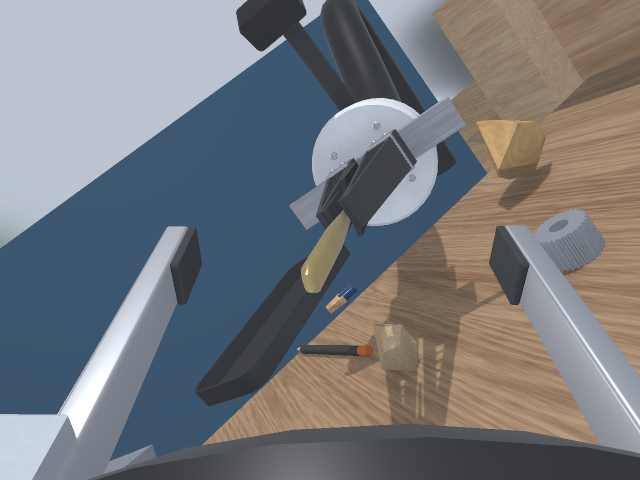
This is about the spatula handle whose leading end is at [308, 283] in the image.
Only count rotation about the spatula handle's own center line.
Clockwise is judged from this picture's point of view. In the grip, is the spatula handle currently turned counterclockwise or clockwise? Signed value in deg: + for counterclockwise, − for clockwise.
-18
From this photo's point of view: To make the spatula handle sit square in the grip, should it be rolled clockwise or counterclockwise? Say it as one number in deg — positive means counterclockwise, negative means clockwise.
+18
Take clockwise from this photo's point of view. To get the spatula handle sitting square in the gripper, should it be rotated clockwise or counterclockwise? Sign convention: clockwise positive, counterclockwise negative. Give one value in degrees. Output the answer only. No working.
-18
